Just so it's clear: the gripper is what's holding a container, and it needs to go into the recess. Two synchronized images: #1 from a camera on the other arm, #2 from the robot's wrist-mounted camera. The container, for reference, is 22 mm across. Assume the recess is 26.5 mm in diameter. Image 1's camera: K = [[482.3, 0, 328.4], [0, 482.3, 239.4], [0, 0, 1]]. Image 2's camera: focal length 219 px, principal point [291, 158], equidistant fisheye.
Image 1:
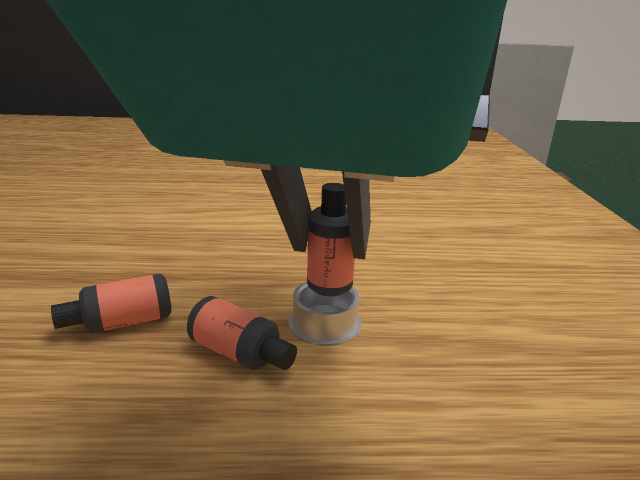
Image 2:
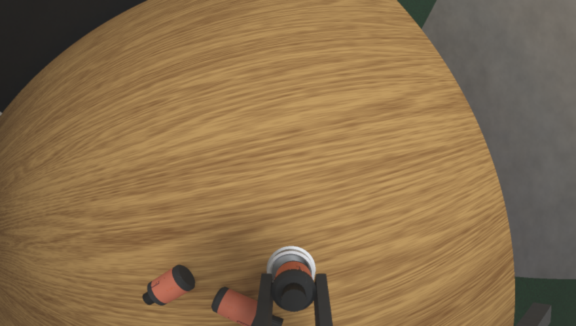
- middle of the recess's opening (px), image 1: [325, 295]
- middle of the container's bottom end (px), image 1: [329, 286]
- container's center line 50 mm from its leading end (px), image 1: [334, 187]
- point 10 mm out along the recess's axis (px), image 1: [326, 277]
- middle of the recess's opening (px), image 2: [290, 273]
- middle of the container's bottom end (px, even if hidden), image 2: [293, 276]
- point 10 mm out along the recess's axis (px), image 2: [290, 277]
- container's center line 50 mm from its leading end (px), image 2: [293, 300]
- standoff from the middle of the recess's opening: 5.7 mm
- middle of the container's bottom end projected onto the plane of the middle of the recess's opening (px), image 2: [293, 274]
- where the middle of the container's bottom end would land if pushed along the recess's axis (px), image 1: [329, 296]
